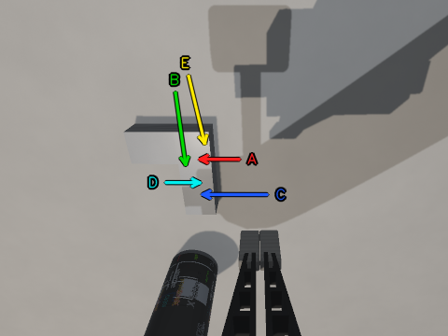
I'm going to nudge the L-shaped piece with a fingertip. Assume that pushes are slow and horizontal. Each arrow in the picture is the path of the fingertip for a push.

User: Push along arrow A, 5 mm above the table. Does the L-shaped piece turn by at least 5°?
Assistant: No.
